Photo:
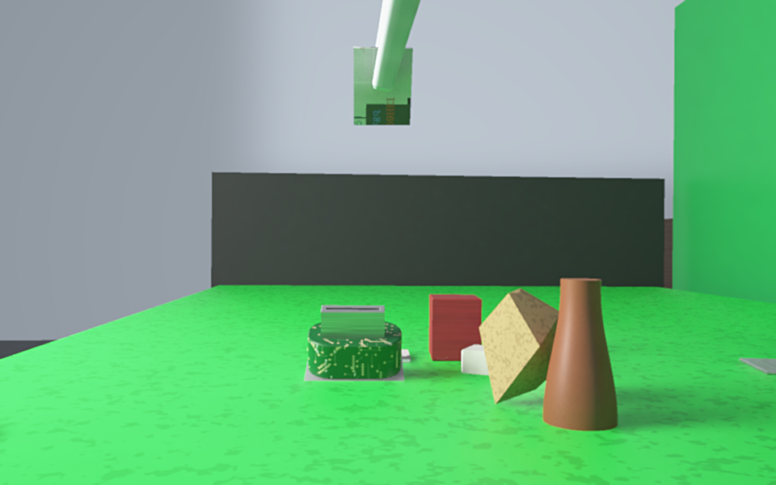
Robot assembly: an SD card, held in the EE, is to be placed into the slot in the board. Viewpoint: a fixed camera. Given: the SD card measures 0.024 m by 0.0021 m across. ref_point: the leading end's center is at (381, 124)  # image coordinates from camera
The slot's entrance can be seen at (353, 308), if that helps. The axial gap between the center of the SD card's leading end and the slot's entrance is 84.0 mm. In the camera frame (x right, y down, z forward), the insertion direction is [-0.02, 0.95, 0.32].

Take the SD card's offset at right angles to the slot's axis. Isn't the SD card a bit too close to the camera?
No

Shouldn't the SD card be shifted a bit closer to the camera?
Yes

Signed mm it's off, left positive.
-12 mm

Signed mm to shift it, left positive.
12 mm
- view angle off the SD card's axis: 75°

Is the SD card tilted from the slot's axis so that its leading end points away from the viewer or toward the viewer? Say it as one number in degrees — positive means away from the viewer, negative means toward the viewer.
6

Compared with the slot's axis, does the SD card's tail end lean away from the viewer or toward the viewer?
toward
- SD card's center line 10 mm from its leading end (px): (382, 101)
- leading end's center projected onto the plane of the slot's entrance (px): (379, 305)
